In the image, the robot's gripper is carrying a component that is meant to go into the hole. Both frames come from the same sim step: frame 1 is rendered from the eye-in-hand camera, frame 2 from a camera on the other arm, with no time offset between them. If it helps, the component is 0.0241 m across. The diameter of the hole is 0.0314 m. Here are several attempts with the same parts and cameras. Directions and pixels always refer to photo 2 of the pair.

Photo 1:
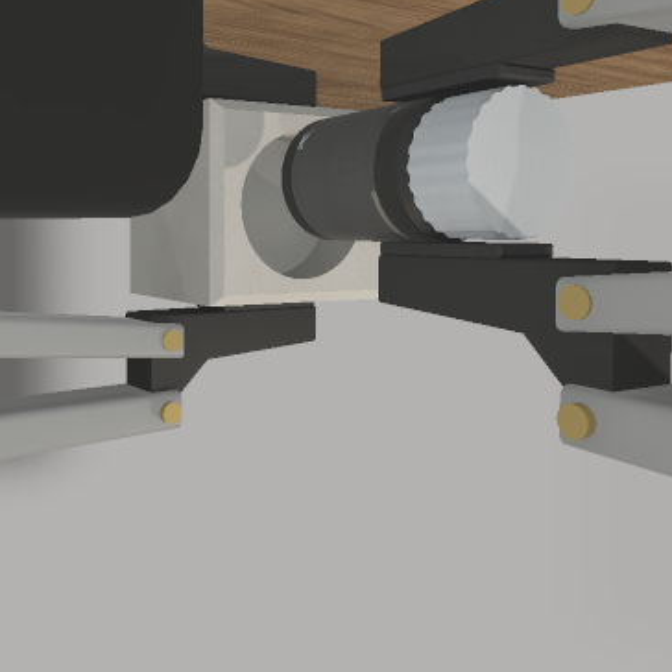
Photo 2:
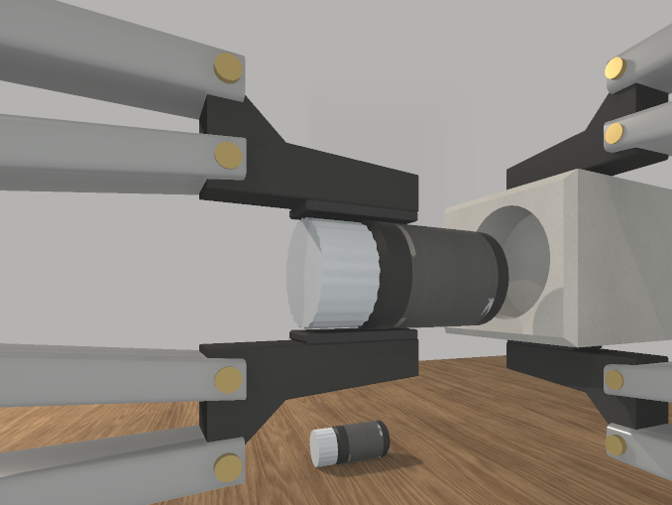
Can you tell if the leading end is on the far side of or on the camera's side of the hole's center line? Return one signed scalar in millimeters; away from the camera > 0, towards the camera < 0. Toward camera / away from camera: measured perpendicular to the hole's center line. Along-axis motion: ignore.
-2
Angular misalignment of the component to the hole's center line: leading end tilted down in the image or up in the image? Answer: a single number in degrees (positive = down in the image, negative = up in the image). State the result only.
+0.1
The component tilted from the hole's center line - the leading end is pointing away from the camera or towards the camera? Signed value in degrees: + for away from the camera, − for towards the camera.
+0.5
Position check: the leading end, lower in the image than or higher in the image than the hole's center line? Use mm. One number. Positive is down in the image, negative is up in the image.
+5
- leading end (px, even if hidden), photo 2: [480, 279]
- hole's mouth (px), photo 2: [504, 262]

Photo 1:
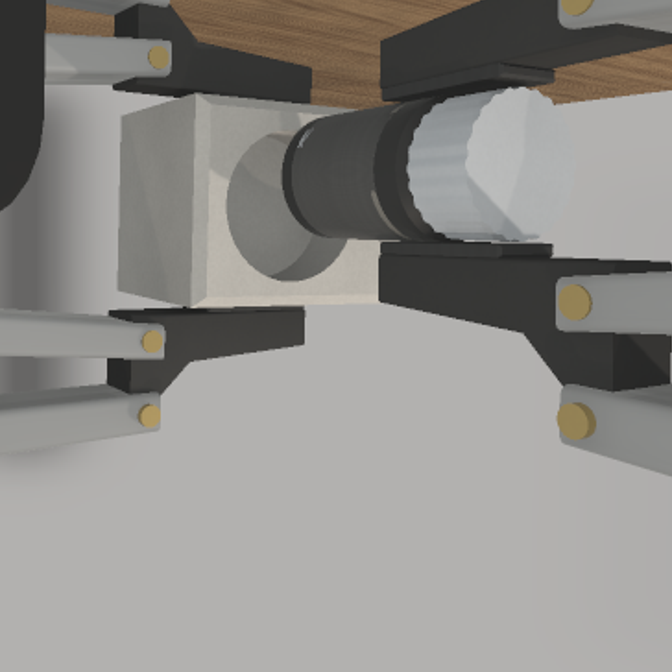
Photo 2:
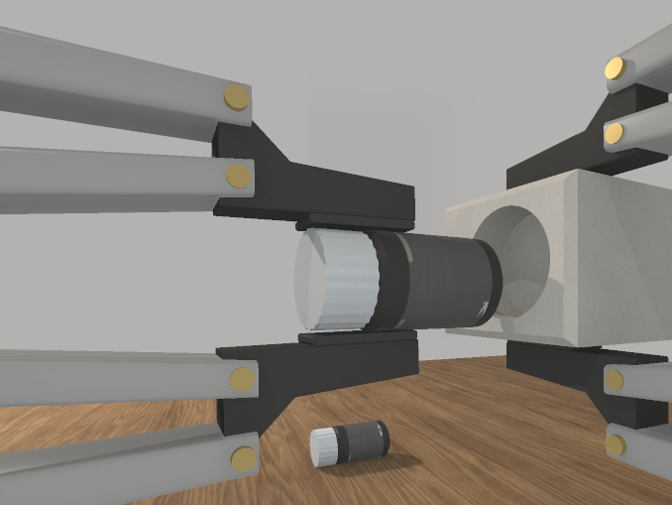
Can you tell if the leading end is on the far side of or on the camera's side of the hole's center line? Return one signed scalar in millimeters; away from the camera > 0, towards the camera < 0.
+3
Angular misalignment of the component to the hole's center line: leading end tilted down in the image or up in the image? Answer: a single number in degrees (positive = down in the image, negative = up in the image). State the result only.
0.0
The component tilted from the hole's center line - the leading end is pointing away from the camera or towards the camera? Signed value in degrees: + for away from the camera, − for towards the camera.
-0.9
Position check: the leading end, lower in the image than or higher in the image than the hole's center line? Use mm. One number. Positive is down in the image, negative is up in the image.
+6
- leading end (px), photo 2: [477, 283]
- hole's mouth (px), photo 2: [504, 262]

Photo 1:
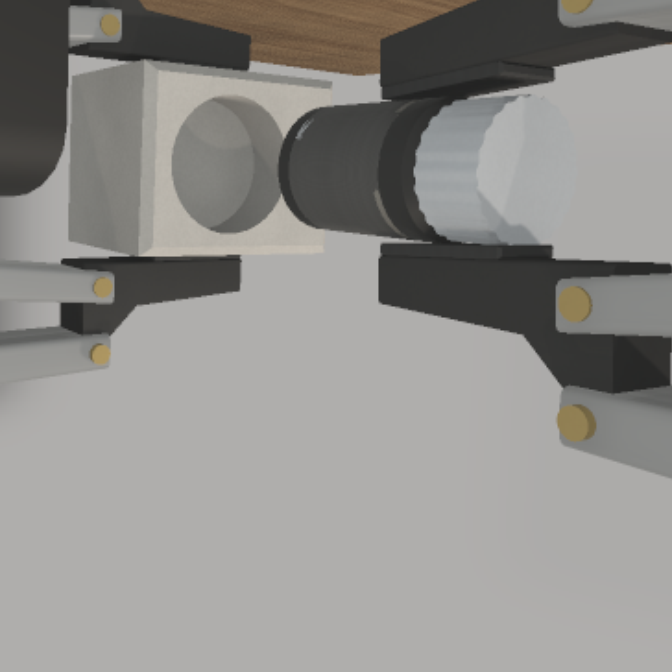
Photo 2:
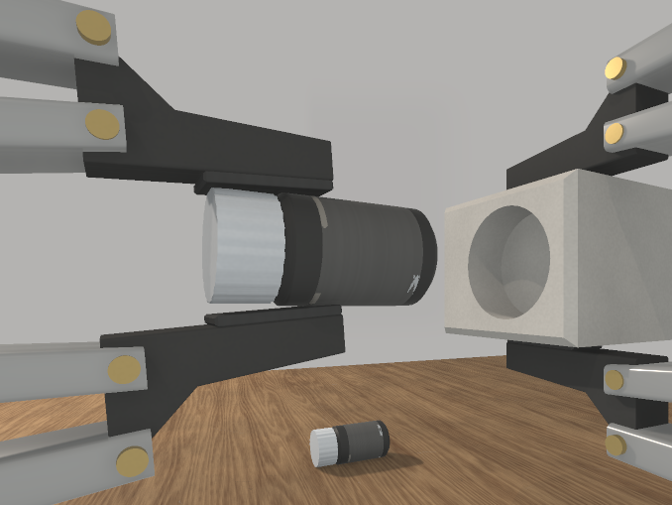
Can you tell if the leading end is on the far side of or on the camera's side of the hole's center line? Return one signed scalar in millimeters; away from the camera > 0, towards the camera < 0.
+3
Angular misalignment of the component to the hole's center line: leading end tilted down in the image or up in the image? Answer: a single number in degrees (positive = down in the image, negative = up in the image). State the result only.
+0.1
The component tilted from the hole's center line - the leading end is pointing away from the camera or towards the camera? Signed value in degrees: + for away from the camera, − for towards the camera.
0.0
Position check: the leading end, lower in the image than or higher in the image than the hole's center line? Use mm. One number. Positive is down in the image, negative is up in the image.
0
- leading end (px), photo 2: [414, 257]
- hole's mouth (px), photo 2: [504, 262]

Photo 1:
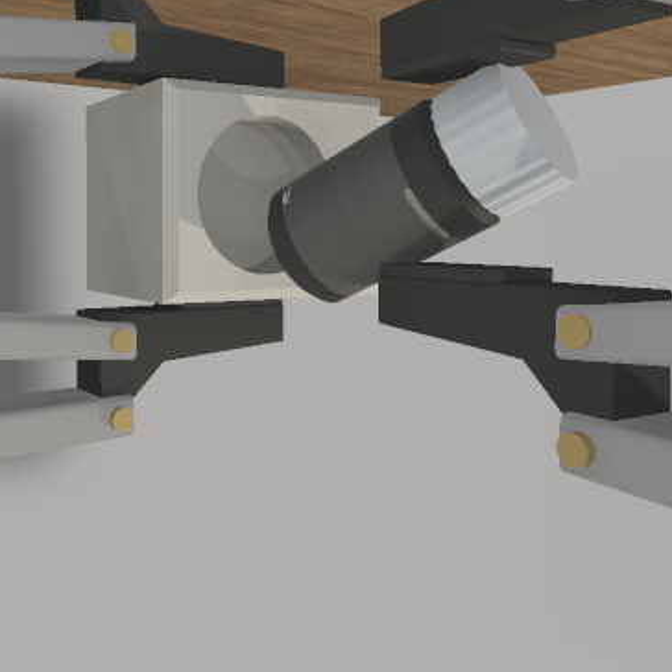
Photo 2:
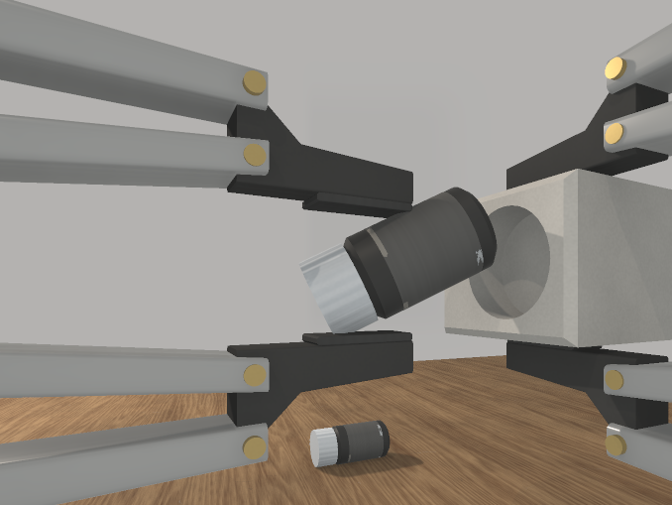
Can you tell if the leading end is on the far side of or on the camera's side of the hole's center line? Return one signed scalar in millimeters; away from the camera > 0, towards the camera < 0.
+5
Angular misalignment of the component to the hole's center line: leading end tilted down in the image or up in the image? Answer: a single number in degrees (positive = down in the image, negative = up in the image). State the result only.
-29.4
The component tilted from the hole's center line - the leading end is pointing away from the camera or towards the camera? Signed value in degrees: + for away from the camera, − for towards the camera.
-17.6
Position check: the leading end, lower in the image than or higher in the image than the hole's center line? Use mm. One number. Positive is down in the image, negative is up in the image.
-10
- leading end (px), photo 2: [476, 224]
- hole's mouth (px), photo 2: [504, 262]

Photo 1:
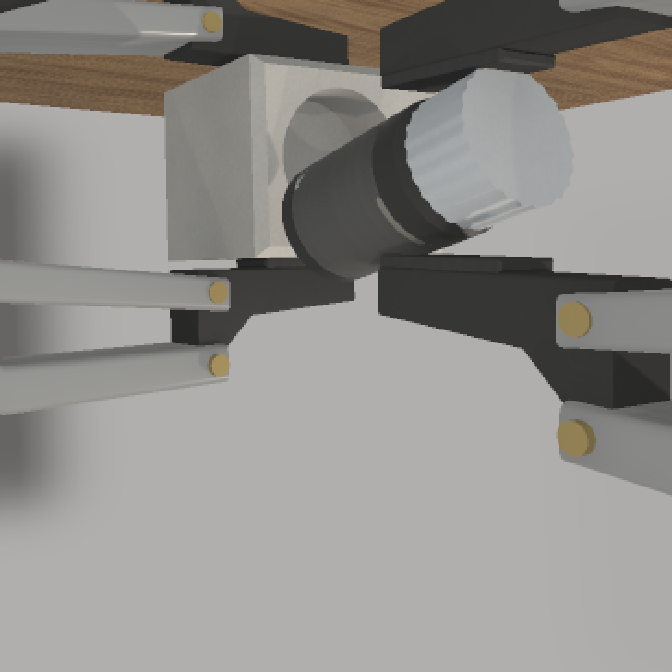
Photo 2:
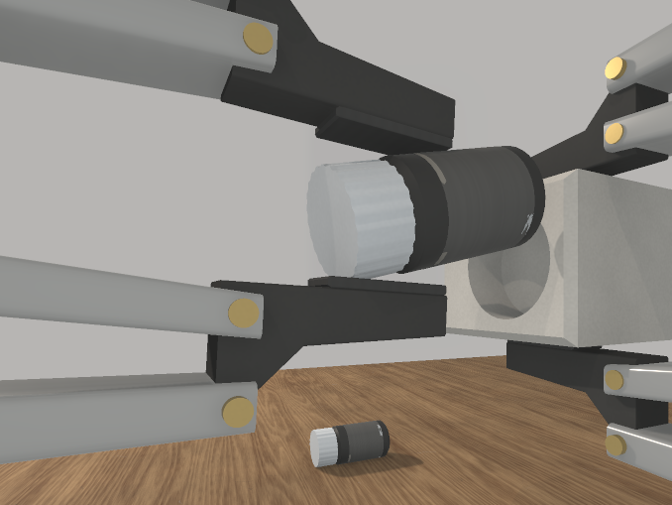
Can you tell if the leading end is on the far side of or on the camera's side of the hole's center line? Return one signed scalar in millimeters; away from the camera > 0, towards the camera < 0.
-8
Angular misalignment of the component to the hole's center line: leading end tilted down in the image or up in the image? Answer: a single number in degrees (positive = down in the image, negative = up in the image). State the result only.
-12.9
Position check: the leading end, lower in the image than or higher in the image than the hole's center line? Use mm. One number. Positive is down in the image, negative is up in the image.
-17
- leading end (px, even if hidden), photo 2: [510, 197]
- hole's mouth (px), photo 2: [504, 262]
